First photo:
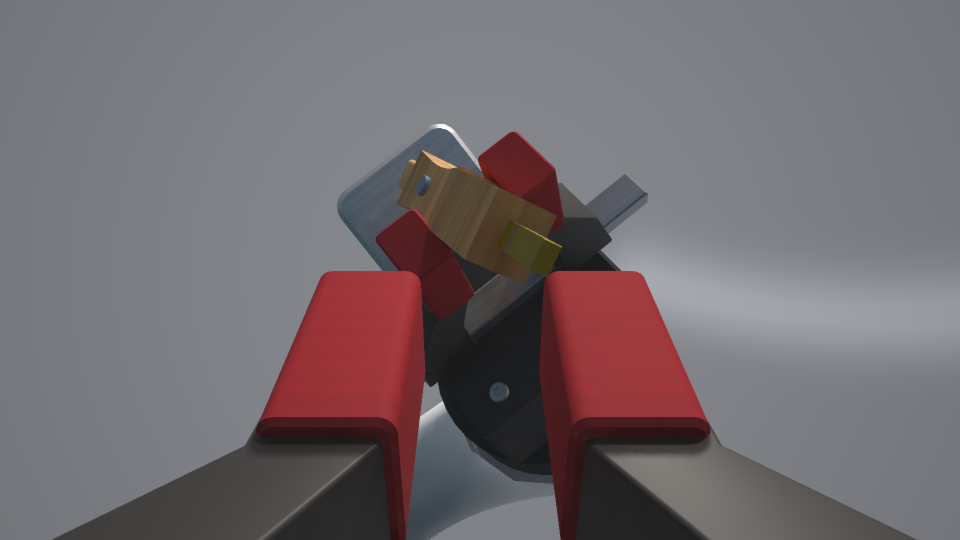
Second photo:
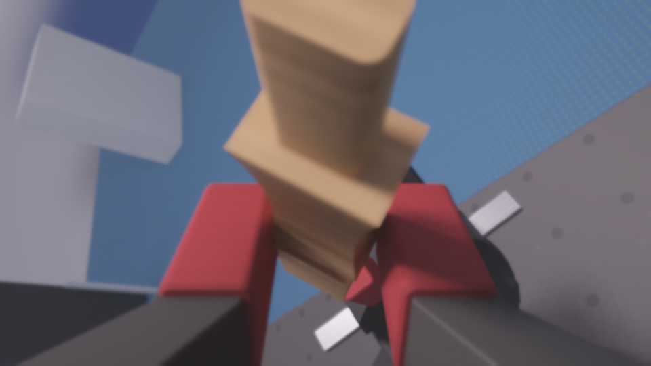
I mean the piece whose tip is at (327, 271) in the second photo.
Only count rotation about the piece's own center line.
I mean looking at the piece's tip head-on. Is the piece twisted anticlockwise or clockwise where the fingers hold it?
Anticlockwise
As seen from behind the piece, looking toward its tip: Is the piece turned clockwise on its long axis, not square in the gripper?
Yes
